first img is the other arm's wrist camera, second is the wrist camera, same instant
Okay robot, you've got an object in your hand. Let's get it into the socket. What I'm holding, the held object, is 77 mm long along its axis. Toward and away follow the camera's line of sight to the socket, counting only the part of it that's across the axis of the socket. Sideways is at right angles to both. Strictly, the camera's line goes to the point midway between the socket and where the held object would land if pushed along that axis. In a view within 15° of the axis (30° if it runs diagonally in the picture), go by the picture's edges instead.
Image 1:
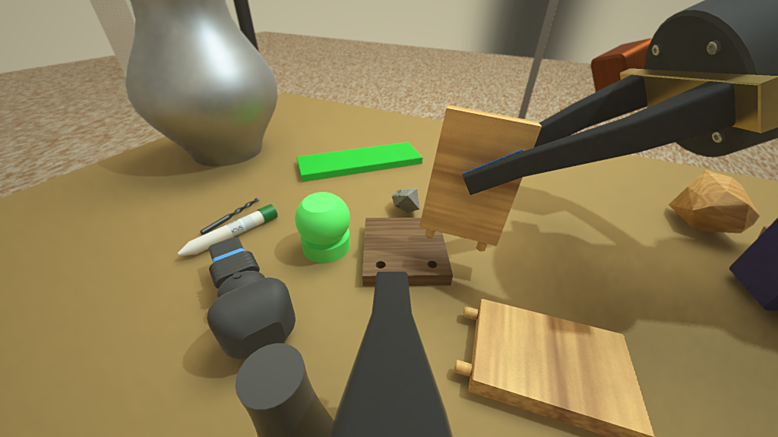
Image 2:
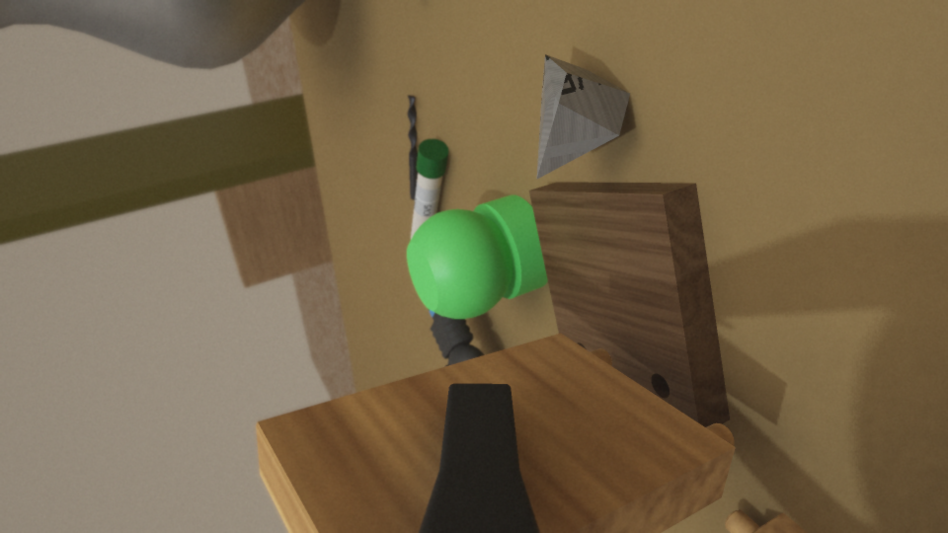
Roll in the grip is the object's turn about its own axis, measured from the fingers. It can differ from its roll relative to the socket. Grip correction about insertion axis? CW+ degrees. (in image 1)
-6.6°
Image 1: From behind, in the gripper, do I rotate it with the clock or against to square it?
against
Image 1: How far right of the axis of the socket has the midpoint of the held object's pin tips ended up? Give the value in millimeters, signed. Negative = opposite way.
27
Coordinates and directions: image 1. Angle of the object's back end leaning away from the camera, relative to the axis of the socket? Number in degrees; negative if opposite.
10.7
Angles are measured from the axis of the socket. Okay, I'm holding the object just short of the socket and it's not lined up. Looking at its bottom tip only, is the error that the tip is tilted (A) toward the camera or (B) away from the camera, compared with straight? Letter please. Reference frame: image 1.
A
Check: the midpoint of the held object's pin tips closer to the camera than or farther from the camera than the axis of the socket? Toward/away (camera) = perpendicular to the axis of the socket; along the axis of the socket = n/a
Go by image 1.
Farther
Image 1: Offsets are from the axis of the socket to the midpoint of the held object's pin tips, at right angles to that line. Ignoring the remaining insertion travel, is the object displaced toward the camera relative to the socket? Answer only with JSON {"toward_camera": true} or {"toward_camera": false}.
{"toward_camera": false}
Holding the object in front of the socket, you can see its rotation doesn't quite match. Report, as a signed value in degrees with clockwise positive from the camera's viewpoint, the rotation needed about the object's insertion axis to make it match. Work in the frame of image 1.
-15.6 degrees
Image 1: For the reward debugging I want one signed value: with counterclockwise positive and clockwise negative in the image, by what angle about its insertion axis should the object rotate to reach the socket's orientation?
15.6°
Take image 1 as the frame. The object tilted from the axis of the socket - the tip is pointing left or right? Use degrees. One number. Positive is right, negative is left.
-5.7
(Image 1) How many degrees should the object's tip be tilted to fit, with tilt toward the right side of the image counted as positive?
5.7°
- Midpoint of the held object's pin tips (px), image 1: (454, 243)
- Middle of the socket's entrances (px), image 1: (406, 264)
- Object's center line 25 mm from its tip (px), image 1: (465, 207)
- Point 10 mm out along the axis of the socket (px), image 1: (407, 252)
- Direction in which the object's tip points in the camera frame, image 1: [-0.15, 0.87, 0.47]
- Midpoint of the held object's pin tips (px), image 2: (658, 394)
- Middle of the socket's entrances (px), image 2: (617, 368)
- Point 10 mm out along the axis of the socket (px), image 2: (587, 382)
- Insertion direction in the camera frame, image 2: [0.87, -0.30, 0.38]
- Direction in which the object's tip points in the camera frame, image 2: [0.83, -0.16, 0.53]
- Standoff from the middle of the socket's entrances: 11 mm
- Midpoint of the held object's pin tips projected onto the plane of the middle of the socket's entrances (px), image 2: (698, 375)
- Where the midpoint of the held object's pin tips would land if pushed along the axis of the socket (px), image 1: (451, 256)
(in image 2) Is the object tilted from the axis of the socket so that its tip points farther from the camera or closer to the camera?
Farther
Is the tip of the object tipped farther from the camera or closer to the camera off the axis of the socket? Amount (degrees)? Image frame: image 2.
11.6° farther
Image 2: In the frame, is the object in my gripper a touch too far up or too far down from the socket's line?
down
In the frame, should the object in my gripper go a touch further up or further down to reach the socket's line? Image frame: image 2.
up
